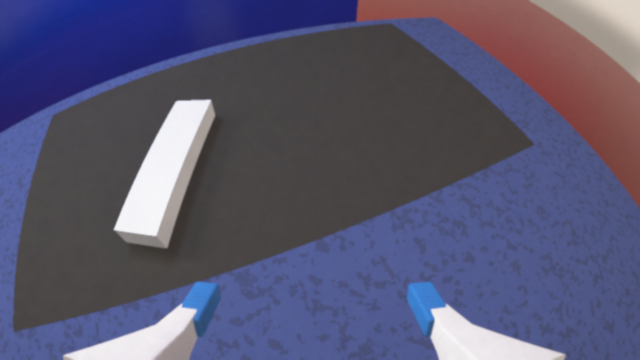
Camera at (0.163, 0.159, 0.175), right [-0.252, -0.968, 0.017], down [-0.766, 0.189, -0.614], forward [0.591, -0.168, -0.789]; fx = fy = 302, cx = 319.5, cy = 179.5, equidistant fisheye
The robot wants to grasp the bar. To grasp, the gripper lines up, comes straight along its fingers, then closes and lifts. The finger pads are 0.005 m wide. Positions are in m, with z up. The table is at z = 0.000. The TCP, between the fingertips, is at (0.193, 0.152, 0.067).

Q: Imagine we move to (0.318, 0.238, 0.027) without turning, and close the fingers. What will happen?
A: The fingers miss it, and close on air.

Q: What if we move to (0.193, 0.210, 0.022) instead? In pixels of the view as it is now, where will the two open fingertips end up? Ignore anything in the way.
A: (143, 329) and (269, 345)

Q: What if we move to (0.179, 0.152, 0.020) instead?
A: (250, 343) and (390, 341)

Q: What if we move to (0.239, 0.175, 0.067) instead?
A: (165, 203) and (317, 206)

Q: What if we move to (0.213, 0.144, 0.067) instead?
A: (233, 241) and (406, 240)

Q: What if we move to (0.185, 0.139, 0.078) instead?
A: (250, 297) and (454, 291)

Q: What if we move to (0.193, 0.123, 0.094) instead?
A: (290, 247) and (500, 239)

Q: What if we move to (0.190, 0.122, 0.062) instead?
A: (298, 288) and (467, 279)
